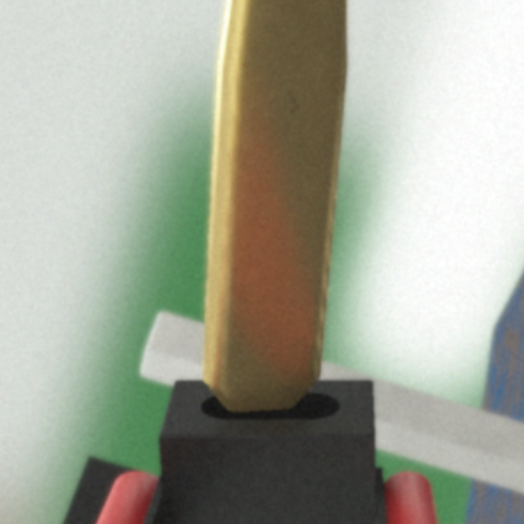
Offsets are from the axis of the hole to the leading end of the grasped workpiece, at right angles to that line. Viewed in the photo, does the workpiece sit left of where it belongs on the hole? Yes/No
Yes

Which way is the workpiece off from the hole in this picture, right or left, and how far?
Left, 1.3 mm

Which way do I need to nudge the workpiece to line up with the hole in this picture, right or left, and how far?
Right, 1.3 mm

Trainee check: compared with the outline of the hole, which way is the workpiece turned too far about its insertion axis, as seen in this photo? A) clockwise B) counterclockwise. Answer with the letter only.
B

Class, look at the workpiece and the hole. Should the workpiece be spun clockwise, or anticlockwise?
clockwise

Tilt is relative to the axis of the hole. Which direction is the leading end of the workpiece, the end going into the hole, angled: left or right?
left

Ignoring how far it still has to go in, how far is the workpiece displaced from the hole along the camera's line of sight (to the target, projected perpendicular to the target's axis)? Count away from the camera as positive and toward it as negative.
-1.3 mm
